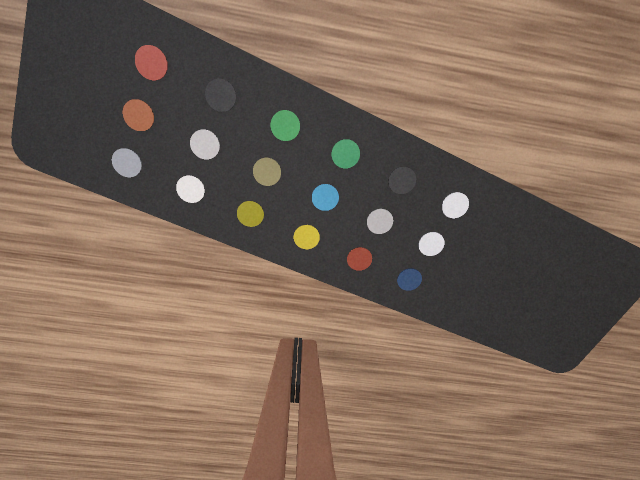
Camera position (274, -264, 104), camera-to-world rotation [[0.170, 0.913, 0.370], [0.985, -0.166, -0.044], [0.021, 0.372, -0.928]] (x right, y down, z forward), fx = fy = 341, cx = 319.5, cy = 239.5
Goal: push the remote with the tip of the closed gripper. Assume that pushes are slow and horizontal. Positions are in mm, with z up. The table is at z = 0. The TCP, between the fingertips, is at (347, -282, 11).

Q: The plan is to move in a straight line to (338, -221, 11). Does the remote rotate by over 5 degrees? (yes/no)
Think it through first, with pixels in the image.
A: The push goes from (297, 346) to (481, 293).
In the image, it goes mostly right.
The center of mass is at (361, 205).
The push's line passes below the center of mass.
Pushing right, below the center of mass, turns it counterclockwise.
Answer: yes

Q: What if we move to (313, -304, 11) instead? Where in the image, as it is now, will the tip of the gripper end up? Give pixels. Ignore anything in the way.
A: (203, 265)

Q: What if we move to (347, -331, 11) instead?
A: (155, 368)

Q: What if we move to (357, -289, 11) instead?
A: (284, 372)
